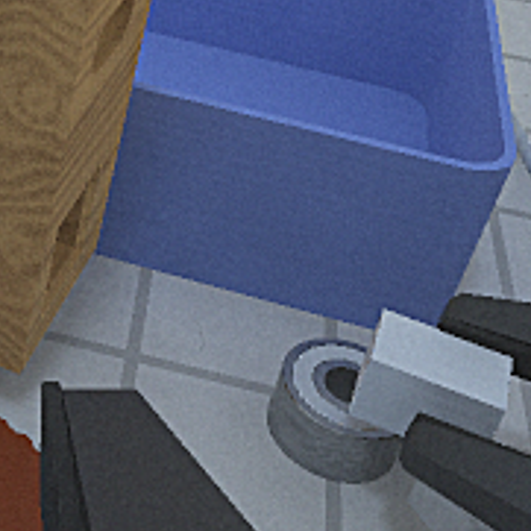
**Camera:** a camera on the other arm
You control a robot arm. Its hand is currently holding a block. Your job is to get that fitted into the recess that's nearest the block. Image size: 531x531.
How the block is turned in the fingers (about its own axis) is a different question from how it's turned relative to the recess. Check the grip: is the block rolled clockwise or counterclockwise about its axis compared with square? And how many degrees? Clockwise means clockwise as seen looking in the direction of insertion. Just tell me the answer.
clockwise, 24°
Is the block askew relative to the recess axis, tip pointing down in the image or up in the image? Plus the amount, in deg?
0°
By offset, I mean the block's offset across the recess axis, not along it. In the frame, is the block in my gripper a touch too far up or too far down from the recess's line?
down
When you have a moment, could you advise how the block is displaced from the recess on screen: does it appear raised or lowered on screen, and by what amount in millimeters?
Lowered, 1 mm
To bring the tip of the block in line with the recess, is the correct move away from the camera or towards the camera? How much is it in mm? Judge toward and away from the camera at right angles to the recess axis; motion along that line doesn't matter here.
Unclear from this view: somewhere between 11 mm towards and 3 mm away. A closer look or another angle would help.
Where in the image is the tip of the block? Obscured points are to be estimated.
(366, 361)
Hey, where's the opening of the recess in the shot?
(71, 240)
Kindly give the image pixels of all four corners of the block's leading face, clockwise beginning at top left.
(384, 308), (370, 358), (347, 414), (361, 363)
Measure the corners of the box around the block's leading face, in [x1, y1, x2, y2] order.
[347, 308, 384, 414]
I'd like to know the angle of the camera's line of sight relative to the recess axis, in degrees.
80°
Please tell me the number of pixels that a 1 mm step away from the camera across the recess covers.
0.9
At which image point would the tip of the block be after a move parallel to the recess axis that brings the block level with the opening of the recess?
(69, 246)
